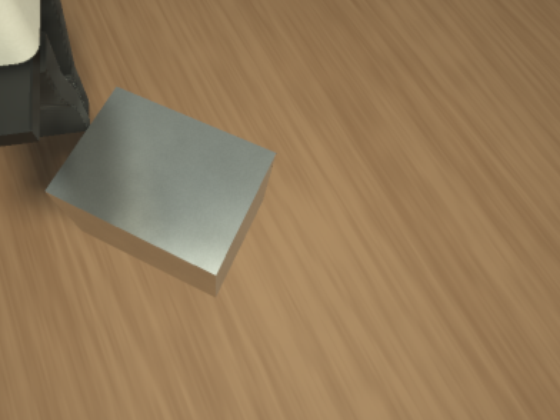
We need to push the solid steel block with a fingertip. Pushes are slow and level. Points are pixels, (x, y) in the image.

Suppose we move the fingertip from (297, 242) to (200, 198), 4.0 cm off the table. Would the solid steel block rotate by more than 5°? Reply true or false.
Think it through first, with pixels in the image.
In the image, it goes mostly left.
The center of mass is at (167, 196). Projected to the push's height, it's at (164, 182).
The push's line passes through the center of mass.
Pushing left, through the center of mass, slides it with almost no turn.
Answer: false
